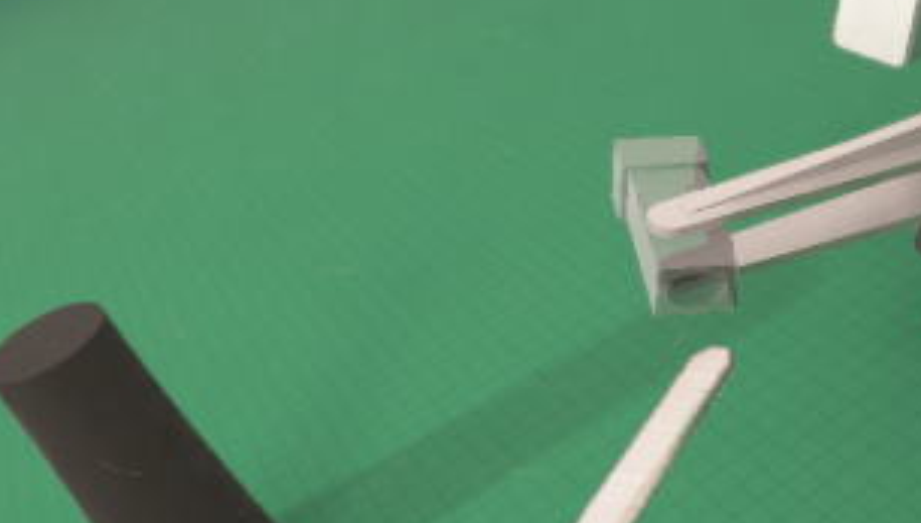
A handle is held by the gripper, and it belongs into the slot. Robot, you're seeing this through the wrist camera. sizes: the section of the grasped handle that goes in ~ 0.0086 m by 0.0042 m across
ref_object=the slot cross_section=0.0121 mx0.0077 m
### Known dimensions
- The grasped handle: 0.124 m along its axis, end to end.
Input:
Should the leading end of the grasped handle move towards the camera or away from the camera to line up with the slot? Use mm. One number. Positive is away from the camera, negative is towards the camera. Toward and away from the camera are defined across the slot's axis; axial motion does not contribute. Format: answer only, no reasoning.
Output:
1.0
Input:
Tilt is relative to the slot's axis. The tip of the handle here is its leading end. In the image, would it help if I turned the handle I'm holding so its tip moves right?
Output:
No
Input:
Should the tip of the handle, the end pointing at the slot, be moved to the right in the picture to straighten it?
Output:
No
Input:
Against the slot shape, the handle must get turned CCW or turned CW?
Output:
CW
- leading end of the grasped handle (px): [720, 352]
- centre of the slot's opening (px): [698, 290]
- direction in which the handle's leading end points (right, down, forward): [0.49, -0.52, 0.70]
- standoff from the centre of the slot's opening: 19.8 mm
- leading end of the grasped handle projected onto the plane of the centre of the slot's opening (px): [697, 286]
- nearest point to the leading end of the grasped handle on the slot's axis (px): [721, 357]
